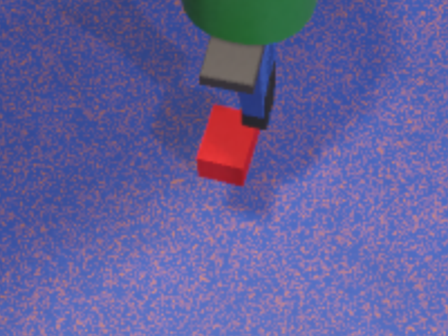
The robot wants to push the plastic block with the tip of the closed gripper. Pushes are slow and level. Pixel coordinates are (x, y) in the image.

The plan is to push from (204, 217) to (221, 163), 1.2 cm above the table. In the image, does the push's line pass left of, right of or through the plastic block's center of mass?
Through it

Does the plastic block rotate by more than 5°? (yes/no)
no
